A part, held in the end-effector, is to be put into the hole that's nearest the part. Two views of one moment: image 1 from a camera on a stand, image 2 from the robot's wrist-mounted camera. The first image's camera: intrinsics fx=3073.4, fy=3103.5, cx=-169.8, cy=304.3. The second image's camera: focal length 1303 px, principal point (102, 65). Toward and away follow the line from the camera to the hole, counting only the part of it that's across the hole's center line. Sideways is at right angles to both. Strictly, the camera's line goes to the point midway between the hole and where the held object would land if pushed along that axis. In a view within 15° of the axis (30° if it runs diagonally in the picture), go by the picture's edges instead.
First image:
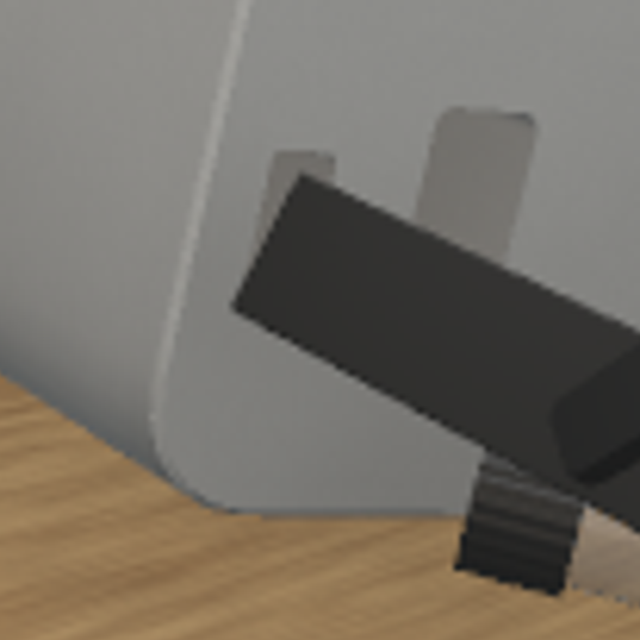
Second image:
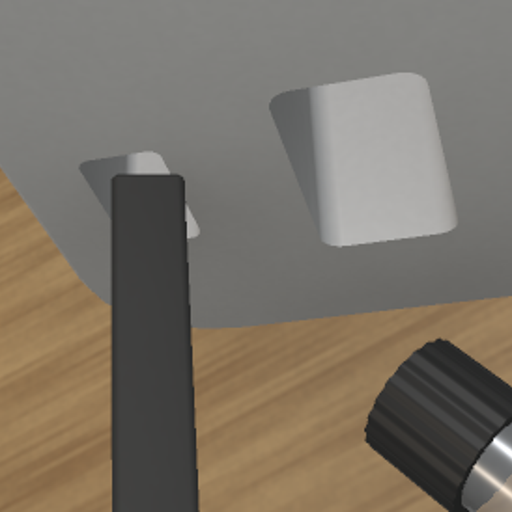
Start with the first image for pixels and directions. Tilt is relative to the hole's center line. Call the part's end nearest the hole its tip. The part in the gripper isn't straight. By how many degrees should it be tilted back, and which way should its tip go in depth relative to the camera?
2°, tip away from the camera
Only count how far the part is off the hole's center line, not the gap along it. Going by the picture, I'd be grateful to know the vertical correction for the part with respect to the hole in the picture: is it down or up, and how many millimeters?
Up, 1.4 mm
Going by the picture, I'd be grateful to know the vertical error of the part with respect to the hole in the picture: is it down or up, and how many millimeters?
Down, 1.4 mm
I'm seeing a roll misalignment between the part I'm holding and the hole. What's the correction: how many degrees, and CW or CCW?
18° CCW
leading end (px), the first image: (284, 250)
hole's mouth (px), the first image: (288, 231)
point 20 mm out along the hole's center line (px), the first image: (455, 316)
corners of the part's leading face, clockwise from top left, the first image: (297, 169), (343, 193), (272, 330), (226, 308)
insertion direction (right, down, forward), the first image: [-0.46, -0.31, 0.83]
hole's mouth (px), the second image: (141, 200)
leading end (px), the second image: (145, 213)
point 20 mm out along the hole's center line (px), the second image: (137, 463)
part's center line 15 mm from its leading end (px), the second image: (150, 402)
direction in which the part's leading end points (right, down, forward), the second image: [0.00, -0.79, 0.61]
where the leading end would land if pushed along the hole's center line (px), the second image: (146, 210)
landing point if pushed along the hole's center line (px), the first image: (283, 249)
